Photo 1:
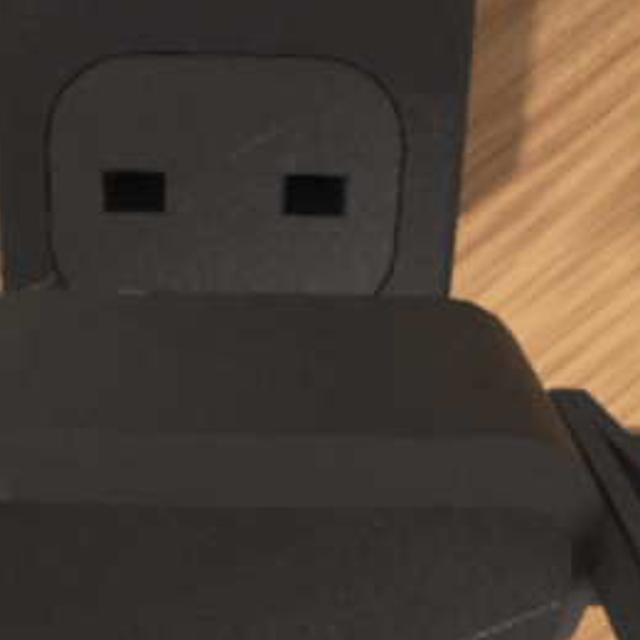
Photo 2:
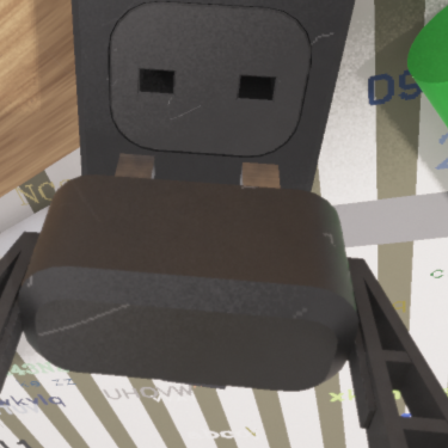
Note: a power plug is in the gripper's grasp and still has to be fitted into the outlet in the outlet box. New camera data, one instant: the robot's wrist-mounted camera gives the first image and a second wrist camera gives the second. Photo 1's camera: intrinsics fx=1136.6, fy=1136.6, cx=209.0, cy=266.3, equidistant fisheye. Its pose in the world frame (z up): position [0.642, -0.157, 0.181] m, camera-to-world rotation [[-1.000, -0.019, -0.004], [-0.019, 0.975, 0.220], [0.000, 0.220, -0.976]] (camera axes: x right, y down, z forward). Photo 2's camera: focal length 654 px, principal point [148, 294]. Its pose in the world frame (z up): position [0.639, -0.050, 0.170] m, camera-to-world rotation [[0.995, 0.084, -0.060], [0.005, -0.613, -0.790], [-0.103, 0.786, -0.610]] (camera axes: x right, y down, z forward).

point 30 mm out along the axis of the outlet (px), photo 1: [227, 289]
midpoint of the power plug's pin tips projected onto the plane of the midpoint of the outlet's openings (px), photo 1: [227, 199]
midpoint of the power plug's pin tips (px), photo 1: [231, 310]
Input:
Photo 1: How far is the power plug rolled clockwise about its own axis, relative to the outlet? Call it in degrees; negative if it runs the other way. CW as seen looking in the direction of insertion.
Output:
0
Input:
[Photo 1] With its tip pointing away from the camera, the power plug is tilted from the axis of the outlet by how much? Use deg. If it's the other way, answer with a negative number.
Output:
0
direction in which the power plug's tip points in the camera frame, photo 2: [0.10, -0.69, 0.72]
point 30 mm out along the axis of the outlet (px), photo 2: [200, 158]
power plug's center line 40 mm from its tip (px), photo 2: [184, 325]
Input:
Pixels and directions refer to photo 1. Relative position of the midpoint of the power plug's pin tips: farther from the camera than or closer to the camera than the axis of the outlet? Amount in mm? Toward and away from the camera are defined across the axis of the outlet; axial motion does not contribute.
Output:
farther, 0.6 mm
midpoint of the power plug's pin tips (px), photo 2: [198, 167]
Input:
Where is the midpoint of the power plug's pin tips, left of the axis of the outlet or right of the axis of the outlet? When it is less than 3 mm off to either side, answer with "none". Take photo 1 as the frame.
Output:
none
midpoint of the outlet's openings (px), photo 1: [224, 194]
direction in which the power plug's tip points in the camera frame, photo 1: [0.00, -0.36, 0.93]
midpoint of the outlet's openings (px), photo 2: [206, 85]
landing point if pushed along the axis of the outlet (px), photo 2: [205, 83]
